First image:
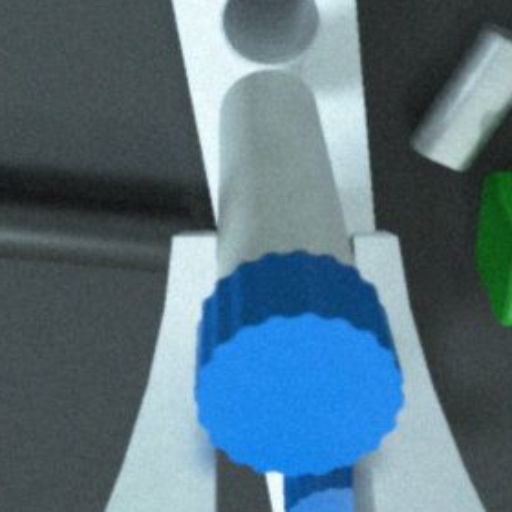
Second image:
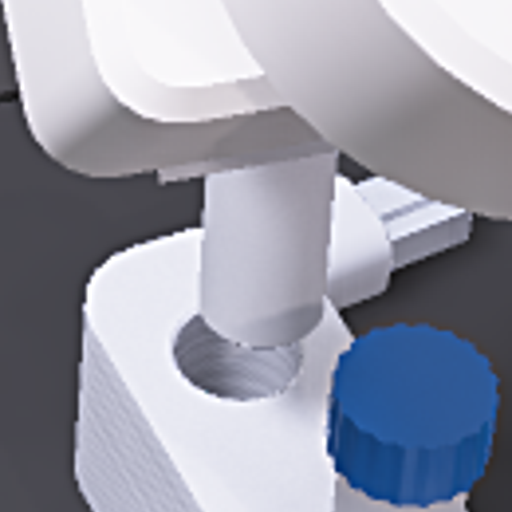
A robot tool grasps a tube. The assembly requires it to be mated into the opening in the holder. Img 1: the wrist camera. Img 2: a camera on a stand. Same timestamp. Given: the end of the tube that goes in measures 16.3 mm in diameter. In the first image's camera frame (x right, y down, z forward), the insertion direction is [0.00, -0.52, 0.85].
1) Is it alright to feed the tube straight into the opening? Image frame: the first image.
No. Swing the tube's rear end 4 degrees farther from the camera, pivoting on its tip. Move the tube 1.9 mm right and 8.8 mm closer to the camera. Then push it straight in.
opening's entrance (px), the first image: [270, 22]
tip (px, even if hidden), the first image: [268, 113]
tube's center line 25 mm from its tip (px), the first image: [275, 184]
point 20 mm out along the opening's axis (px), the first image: [275, 69]
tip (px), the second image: [260, 308]
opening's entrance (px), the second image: [238, 349]
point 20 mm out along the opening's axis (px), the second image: [248, 247]
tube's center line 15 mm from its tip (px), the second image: [267, 223]
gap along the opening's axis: 17.9 mm
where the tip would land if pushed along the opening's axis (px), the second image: [251, 399]
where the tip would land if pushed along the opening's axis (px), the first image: [264, 68]

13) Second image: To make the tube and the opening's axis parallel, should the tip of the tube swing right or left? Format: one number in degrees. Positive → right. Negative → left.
-1

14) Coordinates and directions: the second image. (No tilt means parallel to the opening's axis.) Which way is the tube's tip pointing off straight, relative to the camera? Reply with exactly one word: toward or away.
toward

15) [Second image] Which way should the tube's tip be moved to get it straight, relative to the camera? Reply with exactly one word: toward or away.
away
